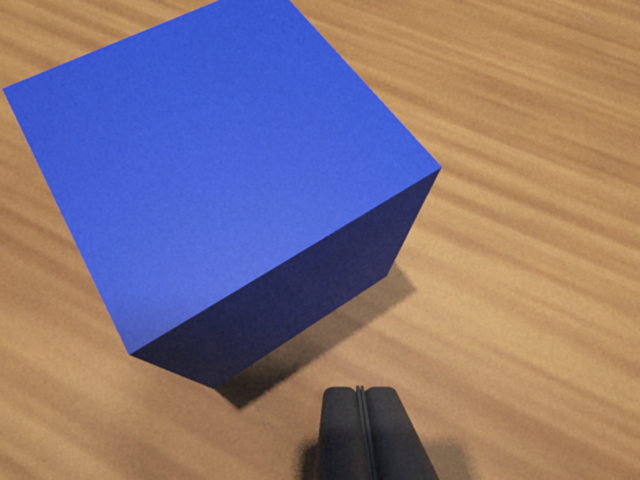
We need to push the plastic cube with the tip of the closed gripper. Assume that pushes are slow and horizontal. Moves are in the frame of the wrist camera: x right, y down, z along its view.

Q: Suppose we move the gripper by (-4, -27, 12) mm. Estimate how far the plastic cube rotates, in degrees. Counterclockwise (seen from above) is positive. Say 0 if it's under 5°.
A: 16
